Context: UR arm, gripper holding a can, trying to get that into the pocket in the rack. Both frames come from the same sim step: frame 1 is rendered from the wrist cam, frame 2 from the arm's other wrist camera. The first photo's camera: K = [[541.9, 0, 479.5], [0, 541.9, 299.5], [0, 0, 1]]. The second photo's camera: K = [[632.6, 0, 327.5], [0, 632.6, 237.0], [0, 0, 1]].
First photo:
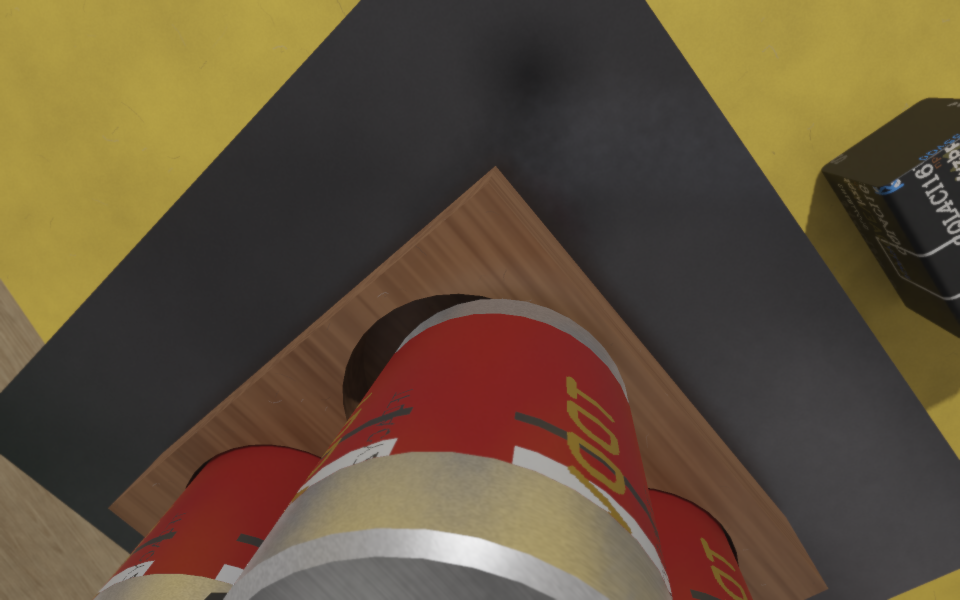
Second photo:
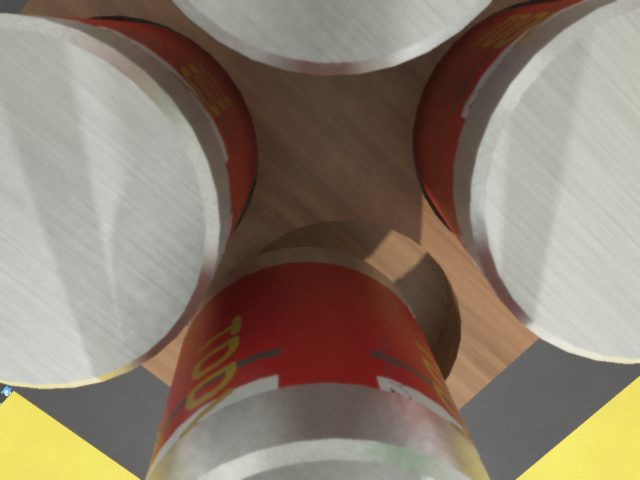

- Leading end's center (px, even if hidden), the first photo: (502, 411)
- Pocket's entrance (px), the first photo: (462, 407)
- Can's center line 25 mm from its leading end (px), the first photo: (491, 469)
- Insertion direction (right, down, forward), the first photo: [0.08, -0.37, 0.93]
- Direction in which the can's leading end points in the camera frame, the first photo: [0.14, -0.33, 0.93]
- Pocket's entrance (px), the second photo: (342, 335)
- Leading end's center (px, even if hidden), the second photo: (302, 353)
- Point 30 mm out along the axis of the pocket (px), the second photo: (346, 391)
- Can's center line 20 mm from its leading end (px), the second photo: (306, 394)
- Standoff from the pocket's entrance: 4 mm
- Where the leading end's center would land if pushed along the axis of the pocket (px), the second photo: (303, 346)
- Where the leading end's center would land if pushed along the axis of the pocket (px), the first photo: (503, 402)
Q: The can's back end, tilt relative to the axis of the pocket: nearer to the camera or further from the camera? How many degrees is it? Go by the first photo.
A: 2° nearer
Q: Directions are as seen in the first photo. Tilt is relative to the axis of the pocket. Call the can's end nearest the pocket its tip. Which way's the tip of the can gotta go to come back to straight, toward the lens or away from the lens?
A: Toward
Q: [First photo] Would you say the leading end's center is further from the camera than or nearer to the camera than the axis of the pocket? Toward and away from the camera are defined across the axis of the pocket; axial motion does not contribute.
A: Nearer
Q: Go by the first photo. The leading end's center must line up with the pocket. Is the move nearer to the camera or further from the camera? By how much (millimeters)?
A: 4 mm further
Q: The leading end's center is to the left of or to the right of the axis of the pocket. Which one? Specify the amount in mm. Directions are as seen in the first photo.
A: 11 mm right
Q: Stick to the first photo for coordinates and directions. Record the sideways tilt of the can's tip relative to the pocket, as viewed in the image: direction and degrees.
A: Right, 4°
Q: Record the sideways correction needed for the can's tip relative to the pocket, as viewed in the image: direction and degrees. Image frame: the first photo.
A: Left, 4°
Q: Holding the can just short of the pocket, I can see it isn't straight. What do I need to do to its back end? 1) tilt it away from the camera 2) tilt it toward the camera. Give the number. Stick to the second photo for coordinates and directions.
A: 2
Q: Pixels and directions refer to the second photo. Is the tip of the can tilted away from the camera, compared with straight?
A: No
